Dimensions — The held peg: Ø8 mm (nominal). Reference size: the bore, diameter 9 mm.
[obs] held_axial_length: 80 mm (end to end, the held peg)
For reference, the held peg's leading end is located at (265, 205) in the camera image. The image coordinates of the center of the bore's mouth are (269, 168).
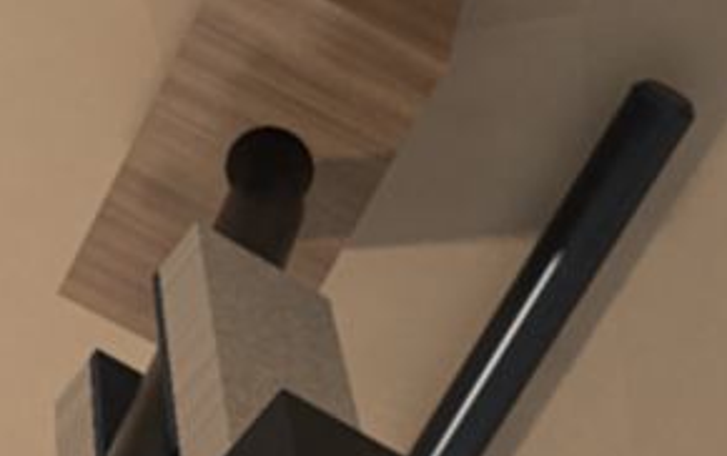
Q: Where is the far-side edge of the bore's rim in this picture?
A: (252, 208)

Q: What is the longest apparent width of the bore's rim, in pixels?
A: 90 px

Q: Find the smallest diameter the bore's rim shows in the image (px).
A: 85 px

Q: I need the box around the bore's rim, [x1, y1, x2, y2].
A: [224, 125, 314, 211]

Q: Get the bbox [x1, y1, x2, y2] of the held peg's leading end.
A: [236, 177, 295, 233]

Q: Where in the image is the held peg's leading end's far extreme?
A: (254, 231)

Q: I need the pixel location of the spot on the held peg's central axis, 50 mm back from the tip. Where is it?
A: (186, 403)

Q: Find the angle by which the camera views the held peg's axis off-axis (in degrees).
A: 20 degrees

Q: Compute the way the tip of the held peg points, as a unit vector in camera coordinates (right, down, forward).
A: [0.22, -0.41, 0.89]

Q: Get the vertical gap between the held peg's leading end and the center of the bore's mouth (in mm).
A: 0.2 mm

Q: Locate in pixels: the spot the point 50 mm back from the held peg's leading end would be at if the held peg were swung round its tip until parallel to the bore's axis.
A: (183, 402)

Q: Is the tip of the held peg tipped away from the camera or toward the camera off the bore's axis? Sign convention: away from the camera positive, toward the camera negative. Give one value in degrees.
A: 0

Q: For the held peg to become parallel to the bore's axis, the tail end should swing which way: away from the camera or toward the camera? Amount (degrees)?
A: 0 degrees

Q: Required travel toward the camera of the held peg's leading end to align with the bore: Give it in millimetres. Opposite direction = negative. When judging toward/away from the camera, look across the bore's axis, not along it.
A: +3.7

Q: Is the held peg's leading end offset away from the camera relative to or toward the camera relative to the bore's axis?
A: away

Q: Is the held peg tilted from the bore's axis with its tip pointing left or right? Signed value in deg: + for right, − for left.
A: 0
